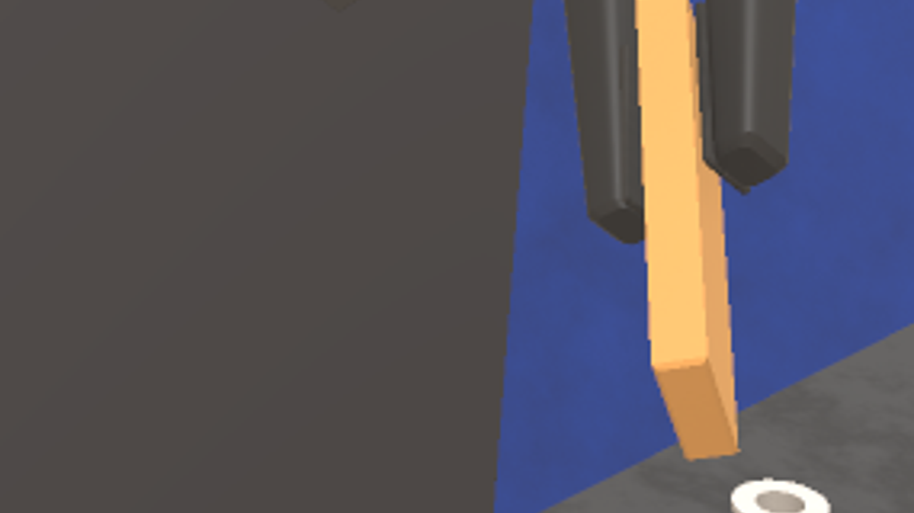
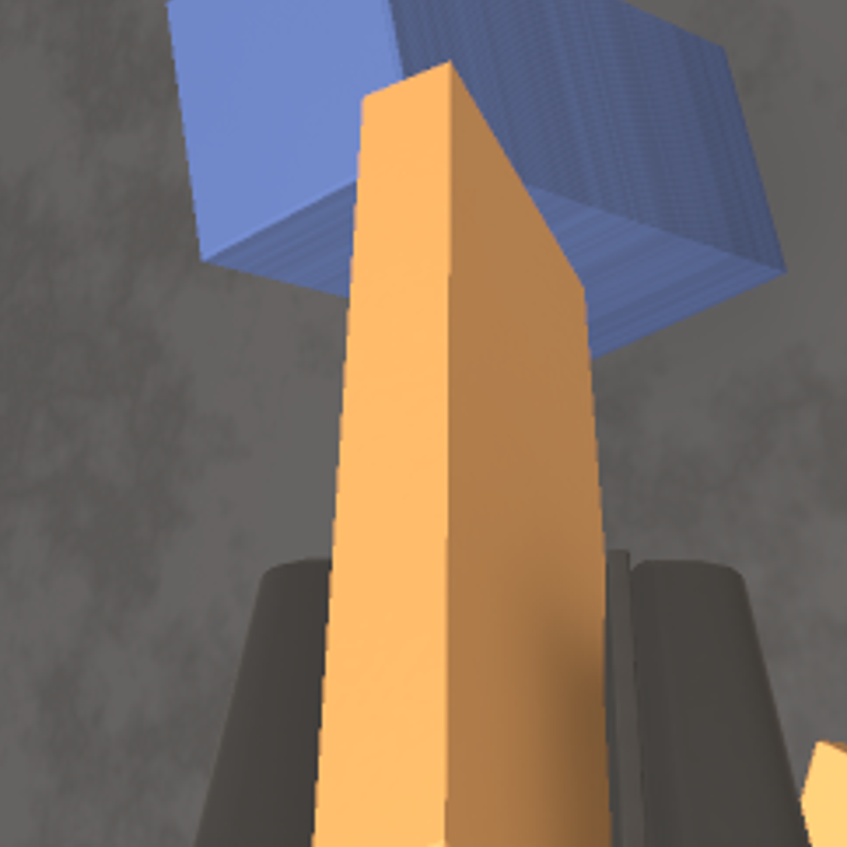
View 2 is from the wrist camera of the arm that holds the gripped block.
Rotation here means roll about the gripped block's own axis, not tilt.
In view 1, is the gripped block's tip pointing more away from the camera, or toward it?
toward
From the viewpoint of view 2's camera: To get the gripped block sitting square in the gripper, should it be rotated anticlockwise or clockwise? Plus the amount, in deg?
26° clockwise
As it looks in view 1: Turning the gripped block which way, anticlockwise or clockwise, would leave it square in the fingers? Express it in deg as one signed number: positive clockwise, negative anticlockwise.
-26
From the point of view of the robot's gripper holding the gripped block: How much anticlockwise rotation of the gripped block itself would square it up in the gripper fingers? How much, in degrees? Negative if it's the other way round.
-26
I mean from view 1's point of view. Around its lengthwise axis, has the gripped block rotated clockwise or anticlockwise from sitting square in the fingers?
clockwise
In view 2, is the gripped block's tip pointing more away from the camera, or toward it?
away
